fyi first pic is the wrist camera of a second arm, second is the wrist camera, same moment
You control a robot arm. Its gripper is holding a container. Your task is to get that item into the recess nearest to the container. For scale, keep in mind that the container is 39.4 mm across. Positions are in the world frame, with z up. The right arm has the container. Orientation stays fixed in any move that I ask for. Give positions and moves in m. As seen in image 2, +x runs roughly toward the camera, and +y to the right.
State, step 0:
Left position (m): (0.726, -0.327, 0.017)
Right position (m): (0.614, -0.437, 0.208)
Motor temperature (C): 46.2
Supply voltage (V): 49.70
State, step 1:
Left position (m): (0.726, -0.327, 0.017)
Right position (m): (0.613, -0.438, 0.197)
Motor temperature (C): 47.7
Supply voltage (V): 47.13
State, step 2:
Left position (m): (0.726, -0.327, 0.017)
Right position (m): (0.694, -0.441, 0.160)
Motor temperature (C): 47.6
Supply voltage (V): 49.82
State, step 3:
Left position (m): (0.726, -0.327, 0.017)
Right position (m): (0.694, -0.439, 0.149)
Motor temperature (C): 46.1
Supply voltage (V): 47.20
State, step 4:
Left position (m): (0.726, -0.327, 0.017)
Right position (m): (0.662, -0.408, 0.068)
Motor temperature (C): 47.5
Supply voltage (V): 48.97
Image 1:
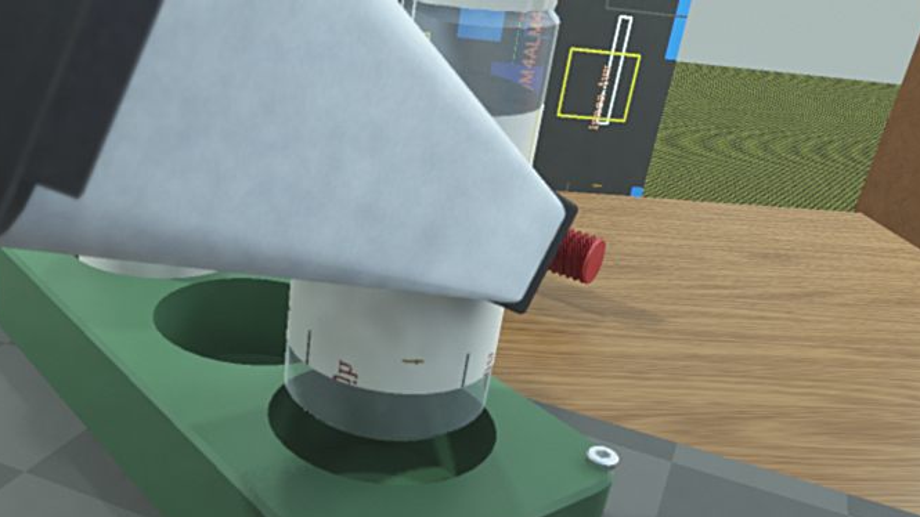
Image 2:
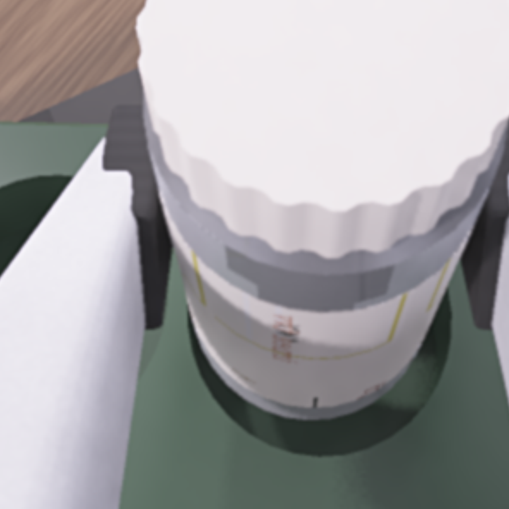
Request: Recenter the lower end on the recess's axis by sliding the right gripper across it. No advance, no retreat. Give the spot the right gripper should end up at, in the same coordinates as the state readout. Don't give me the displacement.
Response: (0.663, -0.406, 0.068)
